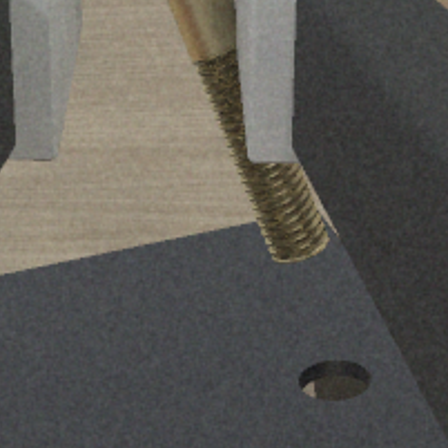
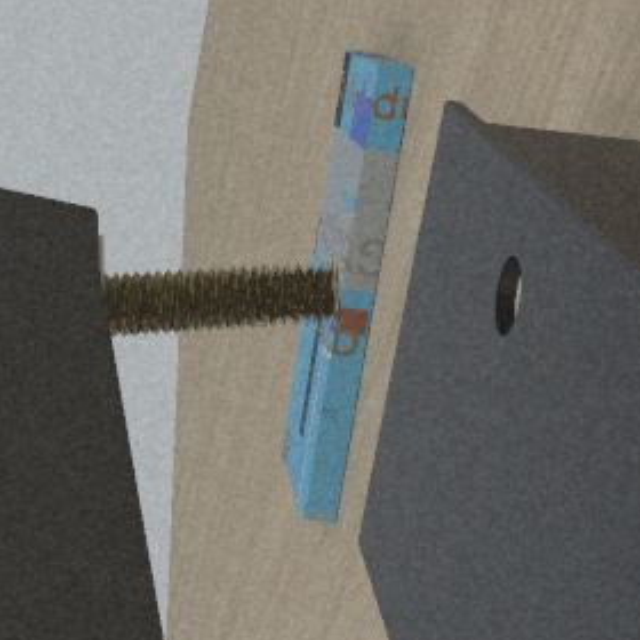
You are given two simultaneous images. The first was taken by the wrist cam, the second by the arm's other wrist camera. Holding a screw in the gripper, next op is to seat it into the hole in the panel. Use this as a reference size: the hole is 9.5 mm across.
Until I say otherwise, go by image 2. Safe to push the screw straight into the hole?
No. Tilt the screw's back end 10.1 degrees up in the image and 10.8 degrees closer to the camera, pivoting on its tip. Move the screw 1.8 mm up in the image and 1.7 mm closer to the camera. Then push it straight in.
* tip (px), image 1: (300,249)
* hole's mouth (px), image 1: (334,379)
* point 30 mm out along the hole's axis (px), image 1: (311,172)
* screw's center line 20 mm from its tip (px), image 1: (244,110)
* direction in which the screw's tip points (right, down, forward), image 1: [0.39, 0.91, 0.17]
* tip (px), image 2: (339,291)
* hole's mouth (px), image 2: (507,296)
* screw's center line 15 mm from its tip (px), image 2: (211,299)
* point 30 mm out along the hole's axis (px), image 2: (250,266)
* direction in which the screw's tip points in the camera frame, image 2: [0.98, -0.05, -0.19]
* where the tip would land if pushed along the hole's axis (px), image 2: (501,310)
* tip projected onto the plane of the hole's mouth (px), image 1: (316,378)
